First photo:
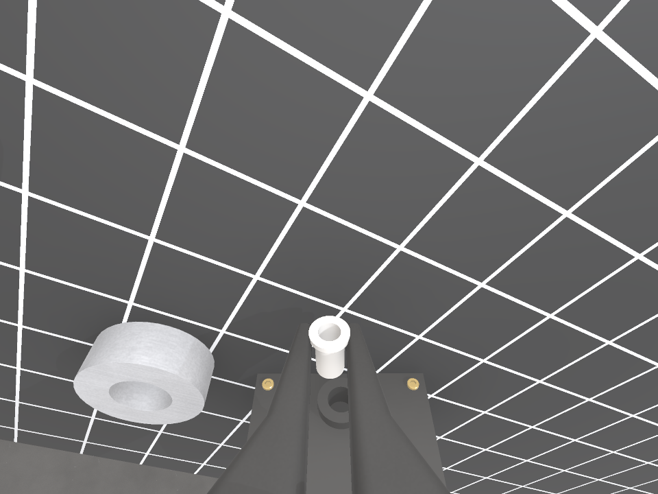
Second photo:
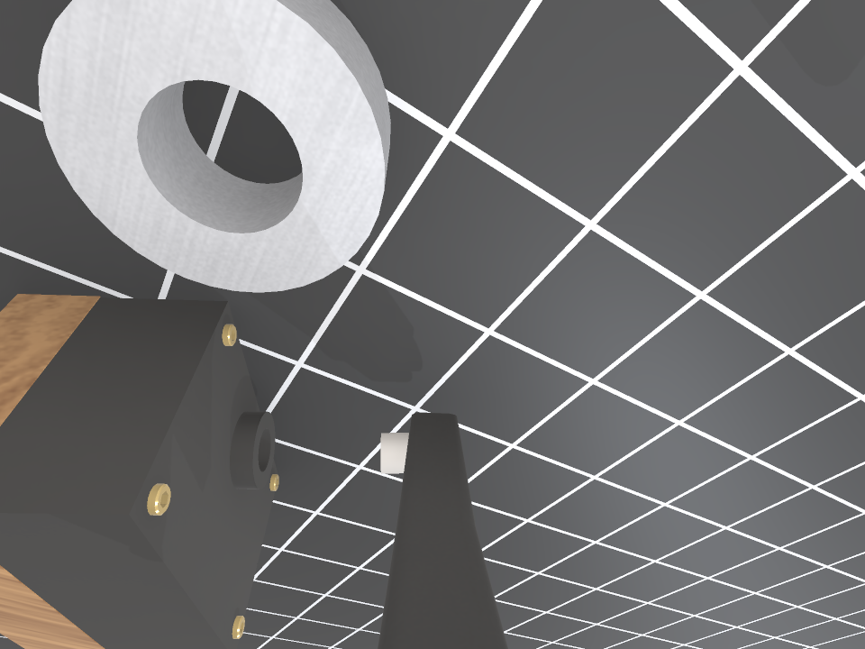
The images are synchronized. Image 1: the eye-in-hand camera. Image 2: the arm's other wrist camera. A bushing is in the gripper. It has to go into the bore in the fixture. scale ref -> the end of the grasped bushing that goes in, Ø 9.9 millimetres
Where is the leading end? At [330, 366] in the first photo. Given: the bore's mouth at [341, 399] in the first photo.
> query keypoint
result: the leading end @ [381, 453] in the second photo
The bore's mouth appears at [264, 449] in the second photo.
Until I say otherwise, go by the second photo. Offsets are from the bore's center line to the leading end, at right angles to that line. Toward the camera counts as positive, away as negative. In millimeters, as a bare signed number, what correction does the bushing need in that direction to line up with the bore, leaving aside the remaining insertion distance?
-5.5
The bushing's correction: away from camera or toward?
Away from the camera.
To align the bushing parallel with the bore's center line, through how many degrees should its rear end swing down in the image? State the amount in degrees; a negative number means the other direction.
2
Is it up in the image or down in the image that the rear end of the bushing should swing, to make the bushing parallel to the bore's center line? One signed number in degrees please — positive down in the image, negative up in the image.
2
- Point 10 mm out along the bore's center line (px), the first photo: [341, 386]
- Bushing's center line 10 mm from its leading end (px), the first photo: [329, 348]
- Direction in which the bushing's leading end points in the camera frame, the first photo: [0.02, 0.78, 0.63]
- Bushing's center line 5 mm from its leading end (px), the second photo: [401, 452]
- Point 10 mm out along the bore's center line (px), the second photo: [304, 450]
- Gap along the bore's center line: 3.02 cm
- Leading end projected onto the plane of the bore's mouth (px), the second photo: [258, 451]
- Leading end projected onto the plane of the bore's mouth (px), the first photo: [330, 407]
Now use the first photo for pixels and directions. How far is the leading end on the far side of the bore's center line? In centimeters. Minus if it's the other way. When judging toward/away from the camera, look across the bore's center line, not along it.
-0.35
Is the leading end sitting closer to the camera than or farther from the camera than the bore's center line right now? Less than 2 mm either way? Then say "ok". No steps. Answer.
Closer
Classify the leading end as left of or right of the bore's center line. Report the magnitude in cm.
0.43 cm left
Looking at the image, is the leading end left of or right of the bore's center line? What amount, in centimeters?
0.43 cm left
